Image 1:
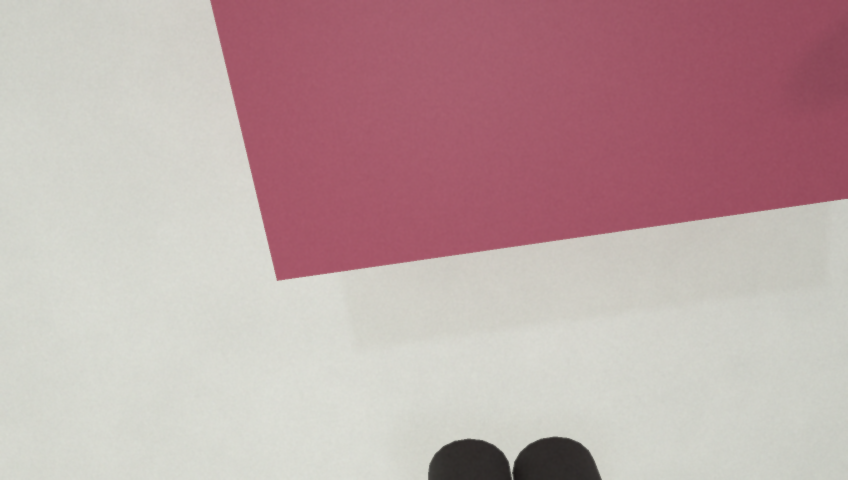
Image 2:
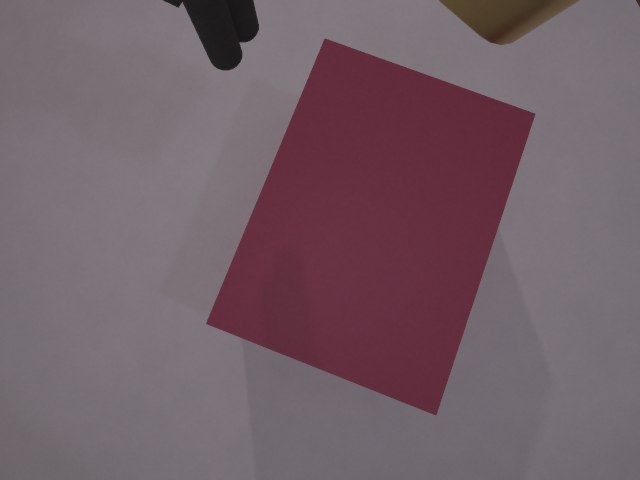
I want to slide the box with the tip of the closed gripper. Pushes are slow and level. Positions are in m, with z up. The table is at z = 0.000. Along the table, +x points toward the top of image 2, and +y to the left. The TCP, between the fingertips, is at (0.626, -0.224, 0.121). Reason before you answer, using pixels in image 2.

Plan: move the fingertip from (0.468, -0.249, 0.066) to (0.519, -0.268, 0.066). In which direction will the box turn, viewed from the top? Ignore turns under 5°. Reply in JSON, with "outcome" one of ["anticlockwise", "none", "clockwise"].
Center of mass: (367, 227)
Path: (301, 417) to (340, 310)
The line of the push goes through the center of mass.
That leaves almost no lever to turn it.
Answer: {"outcome": "none"}
